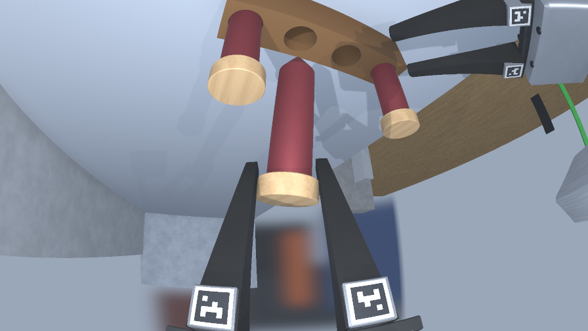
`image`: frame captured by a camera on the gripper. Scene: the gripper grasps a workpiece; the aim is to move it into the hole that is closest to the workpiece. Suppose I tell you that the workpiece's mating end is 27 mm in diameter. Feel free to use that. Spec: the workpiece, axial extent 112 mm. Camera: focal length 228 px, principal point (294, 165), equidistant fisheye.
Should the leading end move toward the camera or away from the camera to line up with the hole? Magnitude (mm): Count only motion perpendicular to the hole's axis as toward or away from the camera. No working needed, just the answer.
Toward, 1 mm
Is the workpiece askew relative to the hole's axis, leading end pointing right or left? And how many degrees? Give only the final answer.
Right, 7°
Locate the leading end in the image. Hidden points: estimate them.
(297, 59)
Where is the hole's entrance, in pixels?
(300, 39)
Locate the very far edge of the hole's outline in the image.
(301, 51)
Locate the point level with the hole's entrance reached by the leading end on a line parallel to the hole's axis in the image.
(296, 40)
